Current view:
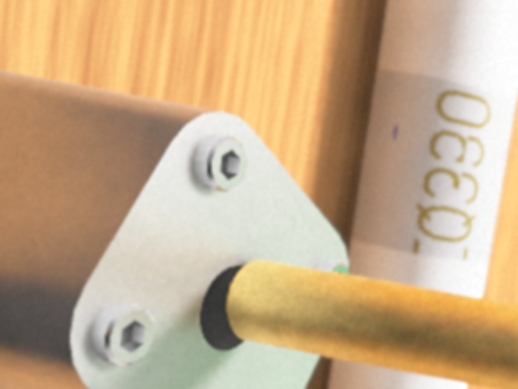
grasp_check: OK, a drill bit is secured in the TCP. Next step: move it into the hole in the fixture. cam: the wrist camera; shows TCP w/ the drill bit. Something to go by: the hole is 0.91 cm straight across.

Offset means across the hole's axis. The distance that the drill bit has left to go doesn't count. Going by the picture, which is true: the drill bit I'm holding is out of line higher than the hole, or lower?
higher
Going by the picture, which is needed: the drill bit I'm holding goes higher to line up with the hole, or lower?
lower
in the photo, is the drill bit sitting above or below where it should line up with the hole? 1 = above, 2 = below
1
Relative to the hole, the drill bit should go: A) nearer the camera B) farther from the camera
A
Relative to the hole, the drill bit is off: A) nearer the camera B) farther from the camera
B
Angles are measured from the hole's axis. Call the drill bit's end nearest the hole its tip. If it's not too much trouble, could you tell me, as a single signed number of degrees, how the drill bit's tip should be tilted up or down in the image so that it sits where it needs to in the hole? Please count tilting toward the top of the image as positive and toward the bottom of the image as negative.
+3°
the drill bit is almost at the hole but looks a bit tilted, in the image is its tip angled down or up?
its tip is angled down.
